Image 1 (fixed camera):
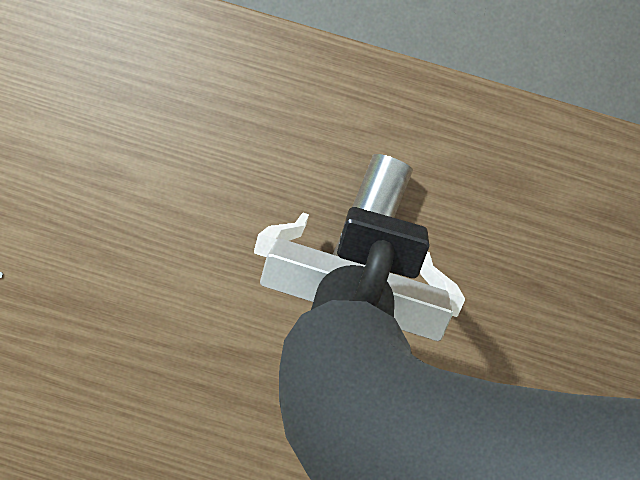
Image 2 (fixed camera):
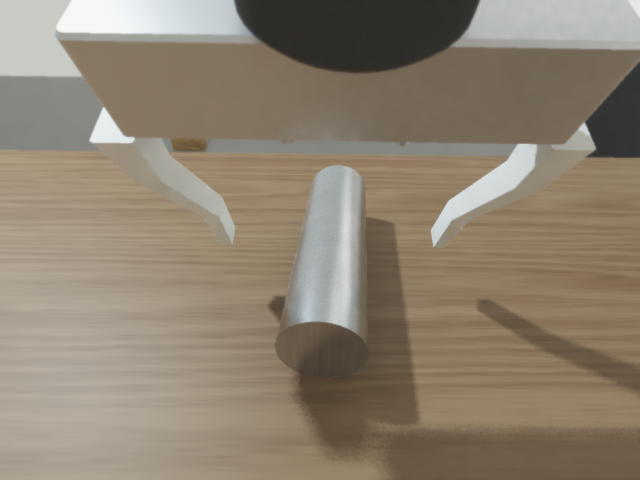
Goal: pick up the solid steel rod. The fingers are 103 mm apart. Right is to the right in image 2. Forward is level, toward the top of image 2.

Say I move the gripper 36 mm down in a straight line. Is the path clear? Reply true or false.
false
